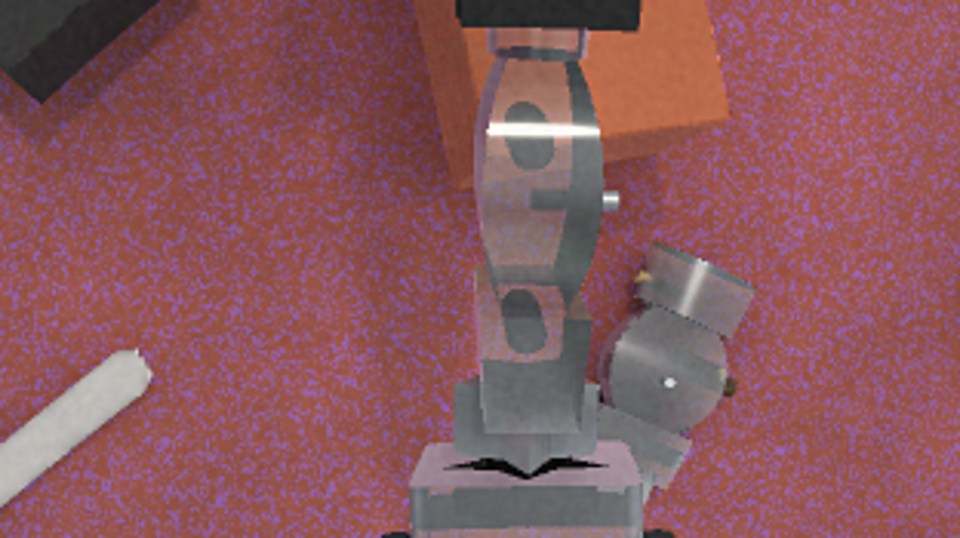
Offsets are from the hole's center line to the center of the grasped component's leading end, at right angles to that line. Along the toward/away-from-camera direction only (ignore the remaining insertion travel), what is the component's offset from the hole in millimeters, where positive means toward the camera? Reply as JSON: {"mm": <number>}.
{"mm": 6.2}
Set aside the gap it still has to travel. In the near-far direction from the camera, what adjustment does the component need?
Move it farther from the camera.
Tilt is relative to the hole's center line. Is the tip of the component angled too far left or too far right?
Too far left
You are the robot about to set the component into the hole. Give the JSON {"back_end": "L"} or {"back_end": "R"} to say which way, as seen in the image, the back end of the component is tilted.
{"back_end": "R"}
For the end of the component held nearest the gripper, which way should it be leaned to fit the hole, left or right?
left
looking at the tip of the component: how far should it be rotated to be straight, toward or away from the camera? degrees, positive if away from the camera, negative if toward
-12°
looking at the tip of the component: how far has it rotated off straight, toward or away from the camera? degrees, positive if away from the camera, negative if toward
+12°
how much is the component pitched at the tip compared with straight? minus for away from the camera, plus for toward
-12°
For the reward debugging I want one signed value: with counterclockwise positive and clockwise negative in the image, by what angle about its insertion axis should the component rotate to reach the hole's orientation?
-4°
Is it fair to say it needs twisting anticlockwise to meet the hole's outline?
No
